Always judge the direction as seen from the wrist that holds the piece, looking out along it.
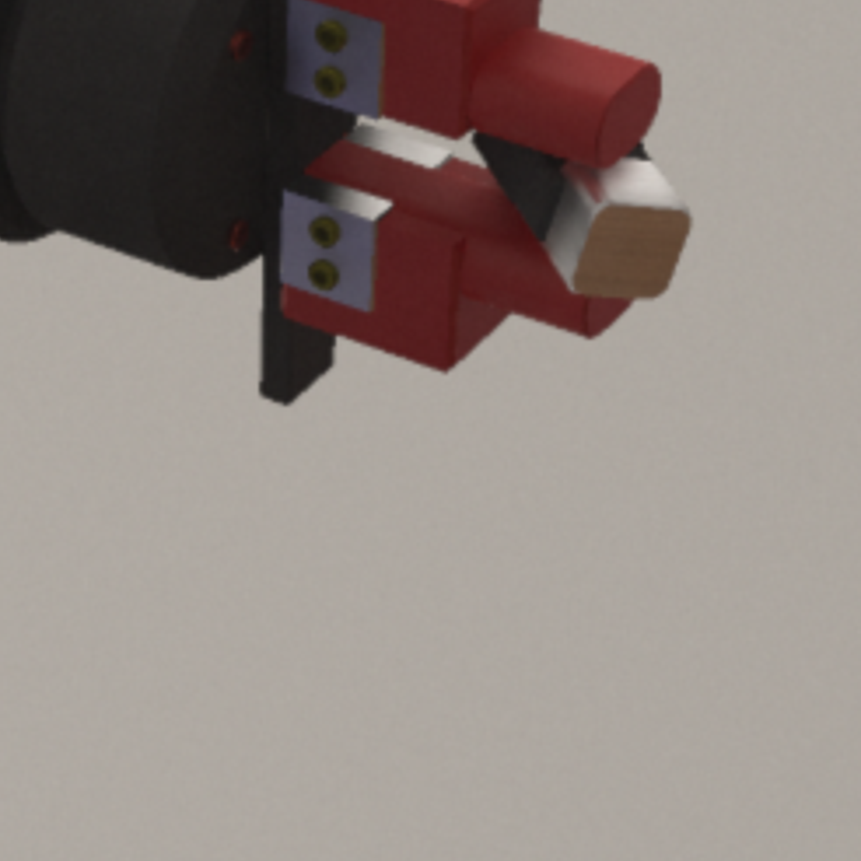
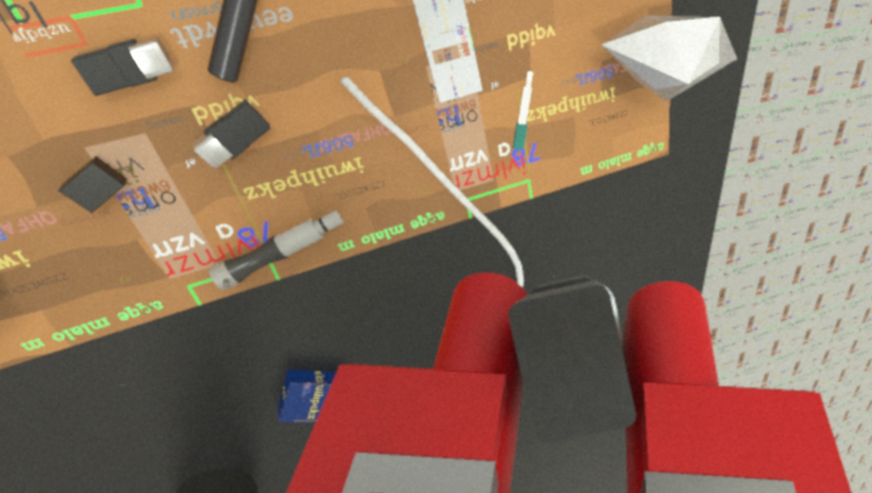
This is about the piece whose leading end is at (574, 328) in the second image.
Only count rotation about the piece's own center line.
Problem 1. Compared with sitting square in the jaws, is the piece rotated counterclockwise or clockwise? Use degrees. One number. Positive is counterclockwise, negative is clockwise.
15.1
